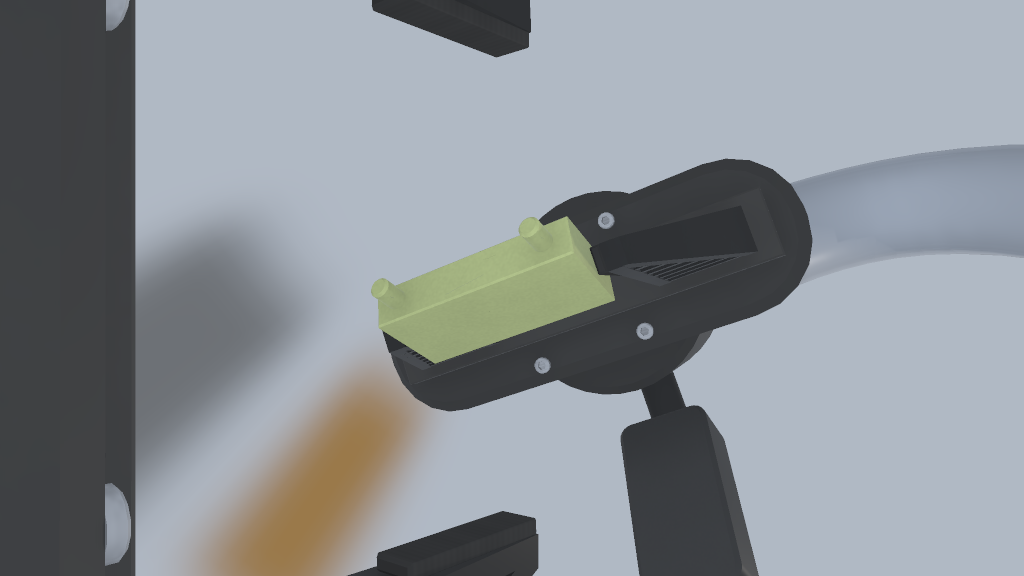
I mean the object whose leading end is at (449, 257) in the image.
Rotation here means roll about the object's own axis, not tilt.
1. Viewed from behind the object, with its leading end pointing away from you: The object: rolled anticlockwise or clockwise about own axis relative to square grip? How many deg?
0°
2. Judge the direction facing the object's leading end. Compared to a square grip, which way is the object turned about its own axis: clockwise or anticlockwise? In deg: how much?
0°
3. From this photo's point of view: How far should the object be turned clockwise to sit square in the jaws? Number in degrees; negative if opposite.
0
